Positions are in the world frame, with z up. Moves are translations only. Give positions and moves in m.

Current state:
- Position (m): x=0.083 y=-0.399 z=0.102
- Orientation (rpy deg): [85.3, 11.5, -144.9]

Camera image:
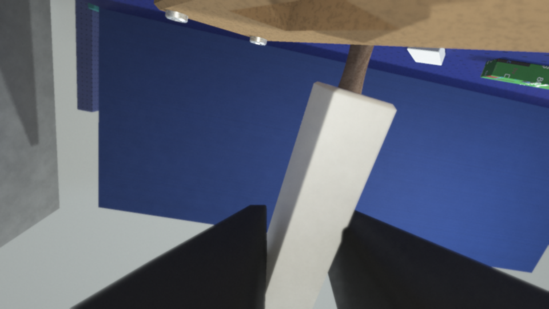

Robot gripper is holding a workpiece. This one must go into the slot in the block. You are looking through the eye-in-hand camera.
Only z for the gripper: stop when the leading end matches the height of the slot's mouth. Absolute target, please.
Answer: x=0.083 y=-0.399 z=0.090
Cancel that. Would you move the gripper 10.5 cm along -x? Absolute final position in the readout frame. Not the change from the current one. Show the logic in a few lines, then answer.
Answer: Now at x=0.083 y=-0.399 z=0.102
Move by x=-0.105 y=0.000 z=0.000
x: 0.083 - 0.105 = -0.022
y: -0.399 + 0.000 = -0.399
z: 0.102 + 0.000 = 0.102
Answer: x=-0.022 y=-0.399 z=0.102
